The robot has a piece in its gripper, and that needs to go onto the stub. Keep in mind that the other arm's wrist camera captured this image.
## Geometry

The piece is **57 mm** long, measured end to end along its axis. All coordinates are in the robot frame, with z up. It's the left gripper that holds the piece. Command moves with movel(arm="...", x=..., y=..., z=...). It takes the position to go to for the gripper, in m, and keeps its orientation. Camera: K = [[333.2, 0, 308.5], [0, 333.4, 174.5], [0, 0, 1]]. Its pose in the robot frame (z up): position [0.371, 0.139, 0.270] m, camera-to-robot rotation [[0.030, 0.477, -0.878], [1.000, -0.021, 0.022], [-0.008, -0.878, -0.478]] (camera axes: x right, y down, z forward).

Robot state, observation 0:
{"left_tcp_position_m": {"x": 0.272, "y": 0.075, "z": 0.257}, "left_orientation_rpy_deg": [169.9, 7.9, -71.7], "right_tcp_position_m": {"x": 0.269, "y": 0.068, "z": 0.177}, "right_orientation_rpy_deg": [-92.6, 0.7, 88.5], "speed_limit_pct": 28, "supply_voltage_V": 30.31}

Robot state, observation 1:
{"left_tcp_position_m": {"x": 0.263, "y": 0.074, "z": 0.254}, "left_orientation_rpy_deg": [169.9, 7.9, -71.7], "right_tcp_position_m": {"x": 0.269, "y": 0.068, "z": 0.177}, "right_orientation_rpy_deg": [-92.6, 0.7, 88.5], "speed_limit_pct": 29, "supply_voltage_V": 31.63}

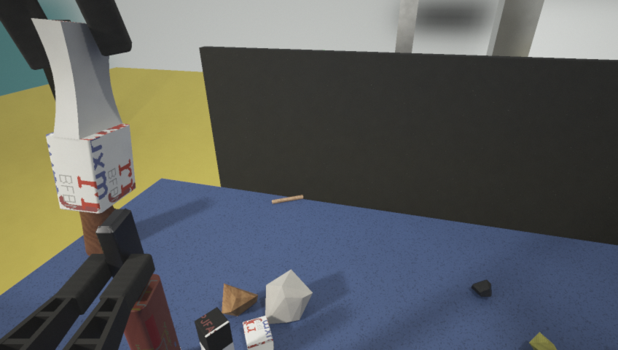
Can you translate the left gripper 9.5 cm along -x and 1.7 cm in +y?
movel(arm="left", x=0.168, y=0.091, z=0.254)

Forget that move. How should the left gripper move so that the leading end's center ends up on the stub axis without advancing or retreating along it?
movel(arm="left", x=0.260, y=0.074, z=0.254)

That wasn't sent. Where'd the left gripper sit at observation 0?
{"x": 0.272, "y": 0.075, "z": 0.257}
